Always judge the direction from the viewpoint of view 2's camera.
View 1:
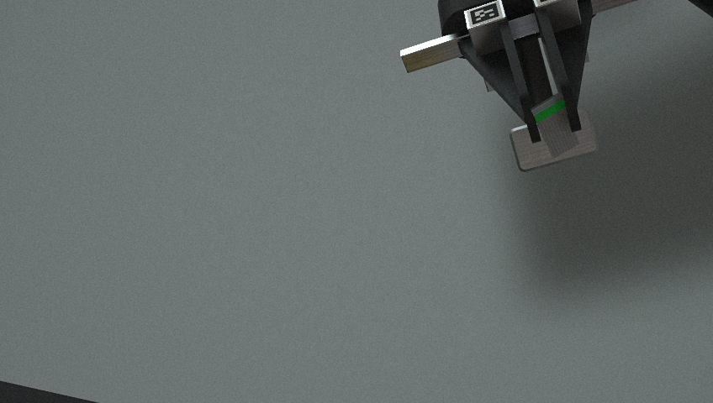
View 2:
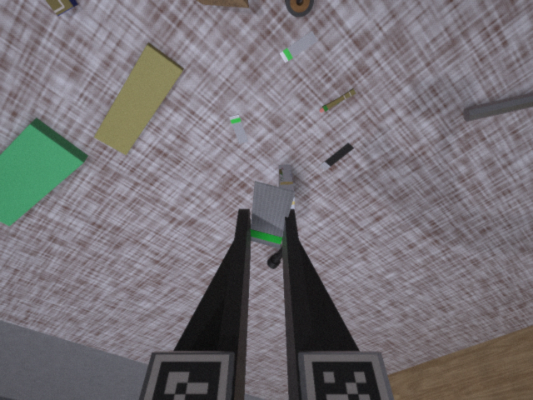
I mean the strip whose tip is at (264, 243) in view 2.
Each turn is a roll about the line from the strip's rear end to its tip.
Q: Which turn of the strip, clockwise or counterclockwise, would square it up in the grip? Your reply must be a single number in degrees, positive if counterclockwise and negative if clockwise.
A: 14.1
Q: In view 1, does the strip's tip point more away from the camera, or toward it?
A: Toward
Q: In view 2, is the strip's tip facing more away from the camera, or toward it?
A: Away
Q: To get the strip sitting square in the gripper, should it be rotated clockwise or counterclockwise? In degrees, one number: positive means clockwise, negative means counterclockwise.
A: -14.1
